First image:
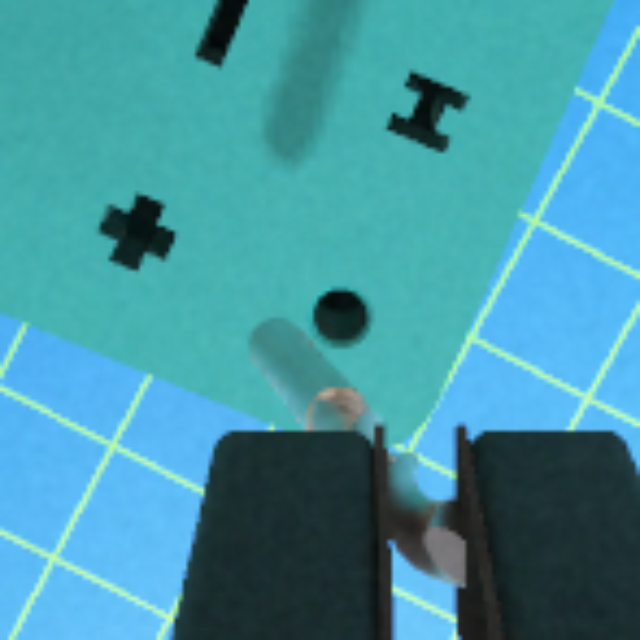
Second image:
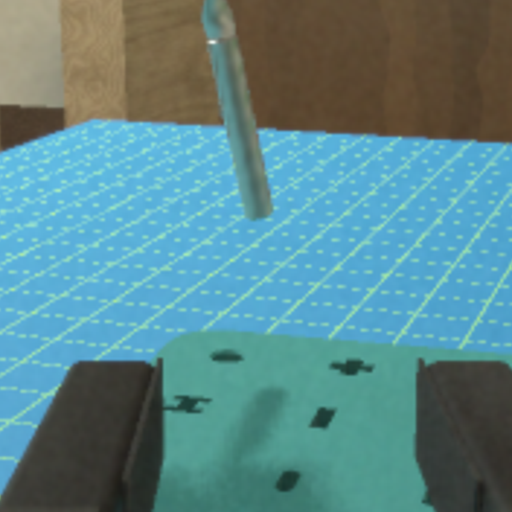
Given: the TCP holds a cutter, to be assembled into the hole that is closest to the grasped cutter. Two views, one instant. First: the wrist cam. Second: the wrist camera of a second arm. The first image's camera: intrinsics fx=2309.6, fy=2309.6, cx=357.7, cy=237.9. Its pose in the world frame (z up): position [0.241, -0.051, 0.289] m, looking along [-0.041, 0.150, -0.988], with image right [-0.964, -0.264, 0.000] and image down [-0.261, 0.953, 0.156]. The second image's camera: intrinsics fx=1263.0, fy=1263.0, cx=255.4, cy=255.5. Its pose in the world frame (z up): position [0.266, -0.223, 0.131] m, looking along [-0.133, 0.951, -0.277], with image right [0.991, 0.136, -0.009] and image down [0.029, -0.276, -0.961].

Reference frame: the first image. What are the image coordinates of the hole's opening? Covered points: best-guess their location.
[340, 316]
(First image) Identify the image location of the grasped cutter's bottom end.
[275, 344]
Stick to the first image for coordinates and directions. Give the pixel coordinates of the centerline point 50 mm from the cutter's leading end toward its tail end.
[384, 473]
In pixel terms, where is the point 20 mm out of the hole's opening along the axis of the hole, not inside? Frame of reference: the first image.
[338, 355]
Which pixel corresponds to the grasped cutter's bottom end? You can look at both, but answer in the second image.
[260, 216]
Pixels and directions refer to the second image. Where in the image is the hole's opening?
[228, 355]
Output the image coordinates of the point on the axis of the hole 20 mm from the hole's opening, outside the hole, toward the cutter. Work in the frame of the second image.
[226, 252]
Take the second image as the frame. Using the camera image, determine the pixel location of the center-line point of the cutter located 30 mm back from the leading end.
[224, 51]
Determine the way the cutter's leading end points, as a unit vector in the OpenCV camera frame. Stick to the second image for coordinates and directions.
[0.20, 0.93, 0.30]
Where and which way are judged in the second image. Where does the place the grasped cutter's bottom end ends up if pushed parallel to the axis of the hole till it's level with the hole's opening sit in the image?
[261, 359]
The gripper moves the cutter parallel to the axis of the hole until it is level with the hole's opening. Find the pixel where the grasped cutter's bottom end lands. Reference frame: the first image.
[284, 293]
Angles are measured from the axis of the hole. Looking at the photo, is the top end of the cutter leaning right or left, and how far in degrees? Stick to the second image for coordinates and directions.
Left, 11°
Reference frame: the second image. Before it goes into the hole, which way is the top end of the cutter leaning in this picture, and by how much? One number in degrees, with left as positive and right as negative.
11°
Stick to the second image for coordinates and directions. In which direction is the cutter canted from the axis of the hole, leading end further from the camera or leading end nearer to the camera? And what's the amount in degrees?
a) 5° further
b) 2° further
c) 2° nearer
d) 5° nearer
b
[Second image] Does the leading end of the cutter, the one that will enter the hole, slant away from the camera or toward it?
away
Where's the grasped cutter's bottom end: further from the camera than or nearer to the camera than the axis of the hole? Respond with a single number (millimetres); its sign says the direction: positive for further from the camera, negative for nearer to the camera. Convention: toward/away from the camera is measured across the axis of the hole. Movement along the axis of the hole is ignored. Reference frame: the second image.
-1.8
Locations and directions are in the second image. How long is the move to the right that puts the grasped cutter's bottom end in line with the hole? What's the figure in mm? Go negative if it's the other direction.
-6.1
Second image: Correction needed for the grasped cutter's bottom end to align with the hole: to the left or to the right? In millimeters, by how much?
Left, 6.1 mm
